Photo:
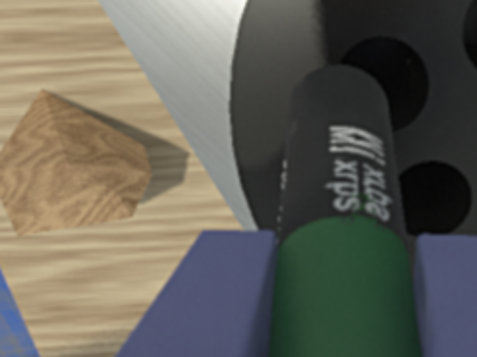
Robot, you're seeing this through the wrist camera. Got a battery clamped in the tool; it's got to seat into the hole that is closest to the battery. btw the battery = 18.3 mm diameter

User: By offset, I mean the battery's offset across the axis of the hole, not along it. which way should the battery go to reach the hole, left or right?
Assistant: right
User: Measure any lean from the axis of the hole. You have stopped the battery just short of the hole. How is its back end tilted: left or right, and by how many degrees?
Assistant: Right, 2°
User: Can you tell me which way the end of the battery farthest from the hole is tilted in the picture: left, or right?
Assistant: Right
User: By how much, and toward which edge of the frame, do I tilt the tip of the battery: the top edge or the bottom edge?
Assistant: 15° toward the bottom edge
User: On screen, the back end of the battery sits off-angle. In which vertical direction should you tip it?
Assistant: Up
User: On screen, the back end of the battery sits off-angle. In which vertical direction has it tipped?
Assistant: Down
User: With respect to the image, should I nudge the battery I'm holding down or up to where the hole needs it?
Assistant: up
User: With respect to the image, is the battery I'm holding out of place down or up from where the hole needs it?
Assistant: down
